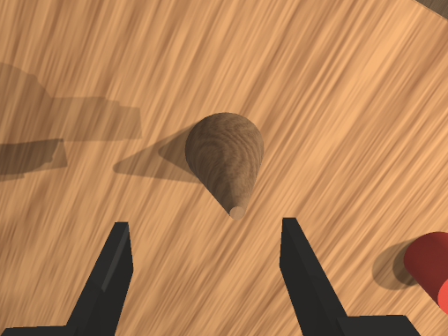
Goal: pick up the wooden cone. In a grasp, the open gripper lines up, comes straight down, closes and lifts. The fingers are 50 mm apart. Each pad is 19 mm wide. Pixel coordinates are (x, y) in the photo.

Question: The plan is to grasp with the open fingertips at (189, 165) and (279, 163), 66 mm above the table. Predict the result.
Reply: A finger catches its edge, and pushes it aside.
